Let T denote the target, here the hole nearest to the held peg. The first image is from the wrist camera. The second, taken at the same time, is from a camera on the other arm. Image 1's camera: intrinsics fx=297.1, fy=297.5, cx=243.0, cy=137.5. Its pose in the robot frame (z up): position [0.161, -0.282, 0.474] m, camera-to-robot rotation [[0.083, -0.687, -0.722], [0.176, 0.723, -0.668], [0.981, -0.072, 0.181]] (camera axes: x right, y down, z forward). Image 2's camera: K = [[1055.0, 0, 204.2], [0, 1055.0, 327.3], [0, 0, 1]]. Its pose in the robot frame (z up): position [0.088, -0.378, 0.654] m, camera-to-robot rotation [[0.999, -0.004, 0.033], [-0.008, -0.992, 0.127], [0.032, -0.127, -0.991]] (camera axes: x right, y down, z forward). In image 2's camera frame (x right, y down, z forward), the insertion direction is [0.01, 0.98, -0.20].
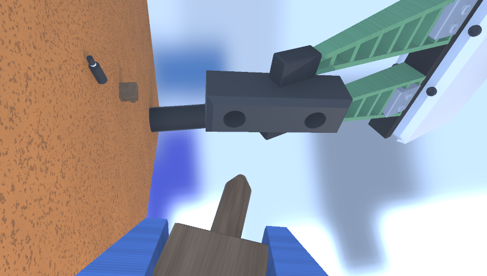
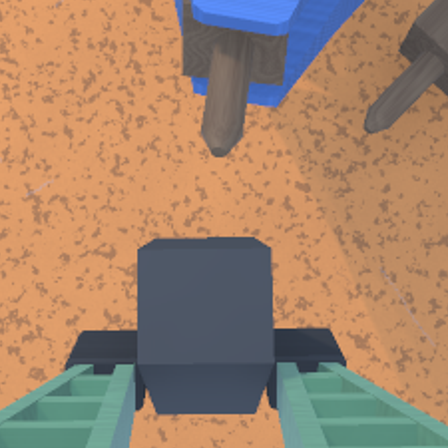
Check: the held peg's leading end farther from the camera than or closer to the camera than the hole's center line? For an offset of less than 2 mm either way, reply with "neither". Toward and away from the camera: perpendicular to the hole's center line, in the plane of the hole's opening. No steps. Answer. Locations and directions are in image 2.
neither
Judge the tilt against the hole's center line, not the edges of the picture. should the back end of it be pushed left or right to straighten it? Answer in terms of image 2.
left
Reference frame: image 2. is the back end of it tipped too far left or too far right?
right
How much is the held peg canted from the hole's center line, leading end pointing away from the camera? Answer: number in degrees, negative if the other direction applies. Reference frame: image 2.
-18
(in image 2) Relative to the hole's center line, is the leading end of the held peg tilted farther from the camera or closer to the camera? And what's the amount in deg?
18° closer
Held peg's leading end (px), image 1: [241, 177]
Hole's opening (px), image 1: [234, 119]
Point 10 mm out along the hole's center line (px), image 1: [237, 141]
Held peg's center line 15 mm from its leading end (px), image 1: [228, 223]
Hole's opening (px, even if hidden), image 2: [204, 306]
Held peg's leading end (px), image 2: [218, 152]
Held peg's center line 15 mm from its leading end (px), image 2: [228, 83]
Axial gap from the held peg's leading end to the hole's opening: 26 mm
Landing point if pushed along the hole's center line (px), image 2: [221, 306]
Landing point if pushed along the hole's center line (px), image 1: [233, 113]
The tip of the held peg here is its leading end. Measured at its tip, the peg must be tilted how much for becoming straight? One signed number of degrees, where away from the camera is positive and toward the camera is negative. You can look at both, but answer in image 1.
-11°
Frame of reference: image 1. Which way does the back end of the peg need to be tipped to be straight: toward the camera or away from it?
The back end needs to be tipped away from the camera.
